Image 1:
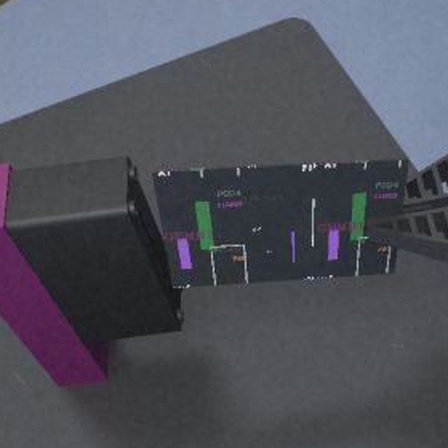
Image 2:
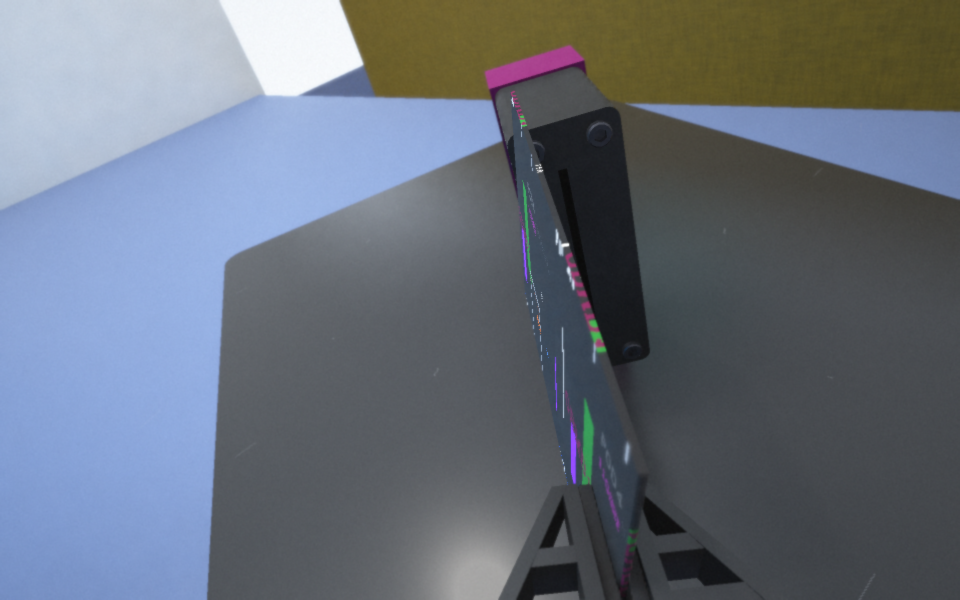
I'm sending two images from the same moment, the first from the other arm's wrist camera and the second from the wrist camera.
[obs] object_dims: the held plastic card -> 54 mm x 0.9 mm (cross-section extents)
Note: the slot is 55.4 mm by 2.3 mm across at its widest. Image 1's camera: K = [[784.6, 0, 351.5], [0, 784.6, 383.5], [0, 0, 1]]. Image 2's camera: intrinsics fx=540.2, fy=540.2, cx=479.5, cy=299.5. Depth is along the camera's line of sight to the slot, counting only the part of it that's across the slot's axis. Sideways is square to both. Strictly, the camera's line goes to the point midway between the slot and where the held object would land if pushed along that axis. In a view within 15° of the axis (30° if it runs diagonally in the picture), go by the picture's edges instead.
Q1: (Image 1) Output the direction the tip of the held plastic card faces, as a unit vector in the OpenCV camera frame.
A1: [-0.99, 0.08, -0.13]
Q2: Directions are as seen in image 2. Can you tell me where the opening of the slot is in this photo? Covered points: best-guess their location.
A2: (581, 262)
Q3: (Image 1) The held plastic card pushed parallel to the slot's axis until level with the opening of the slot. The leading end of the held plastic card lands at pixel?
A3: (138, 237)
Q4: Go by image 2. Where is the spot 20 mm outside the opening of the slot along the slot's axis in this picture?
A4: (597, 305)
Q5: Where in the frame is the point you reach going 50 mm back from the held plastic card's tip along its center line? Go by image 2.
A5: (562, 364)
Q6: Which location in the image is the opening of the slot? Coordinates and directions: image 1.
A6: (156, 254)
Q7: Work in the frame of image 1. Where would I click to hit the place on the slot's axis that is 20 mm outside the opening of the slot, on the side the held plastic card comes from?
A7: (207, 247)
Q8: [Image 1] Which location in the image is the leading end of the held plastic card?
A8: (163, 233)
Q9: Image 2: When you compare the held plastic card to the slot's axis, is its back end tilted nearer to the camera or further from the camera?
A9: Further
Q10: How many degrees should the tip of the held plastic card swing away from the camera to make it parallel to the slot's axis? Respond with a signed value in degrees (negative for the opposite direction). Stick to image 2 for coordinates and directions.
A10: 7
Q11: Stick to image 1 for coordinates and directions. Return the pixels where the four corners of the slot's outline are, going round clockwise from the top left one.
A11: (136, 205), (173, 291), (173, 296), (136, 209)
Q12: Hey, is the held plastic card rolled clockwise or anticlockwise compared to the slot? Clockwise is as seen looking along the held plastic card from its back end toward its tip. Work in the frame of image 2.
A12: Clockwise
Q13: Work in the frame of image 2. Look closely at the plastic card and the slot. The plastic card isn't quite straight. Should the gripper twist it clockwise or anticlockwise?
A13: anticlockwise
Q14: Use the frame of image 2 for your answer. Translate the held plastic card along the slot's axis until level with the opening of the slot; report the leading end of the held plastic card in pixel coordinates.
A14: (516, 190)
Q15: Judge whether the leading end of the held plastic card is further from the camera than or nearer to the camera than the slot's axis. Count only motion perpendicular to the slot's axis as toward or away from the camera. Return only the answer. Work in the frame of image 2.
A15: Nearer
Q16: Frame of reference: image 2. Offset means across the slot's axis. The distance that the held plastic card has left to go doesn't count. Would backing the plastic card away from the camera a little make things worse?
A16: No
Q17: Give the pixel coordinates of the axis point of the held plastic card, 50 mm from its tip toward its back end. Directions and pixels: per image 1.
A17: (303, 225)
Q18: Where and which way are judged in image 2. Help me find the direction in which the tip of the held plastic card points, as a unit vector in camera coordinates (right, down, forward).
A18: [-0.08, -0.66, 0.75]
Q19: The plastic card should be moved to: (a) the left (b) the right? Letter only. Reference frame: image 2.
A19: b
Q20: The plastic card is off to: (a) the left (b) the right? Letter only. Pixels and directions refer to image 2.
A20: a
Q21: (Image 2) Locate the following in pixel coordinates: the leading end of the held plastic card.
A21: (520, 205)
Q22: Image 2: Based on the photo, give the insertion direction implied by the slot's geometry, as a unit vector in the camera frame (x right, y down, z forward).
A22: [-0.05, -0.57, 0.82]
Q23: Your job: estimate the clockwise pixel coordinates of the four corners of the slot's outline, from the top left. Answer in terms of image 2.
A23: (557, 171), (567, 168), (599, 336), (592, 338)
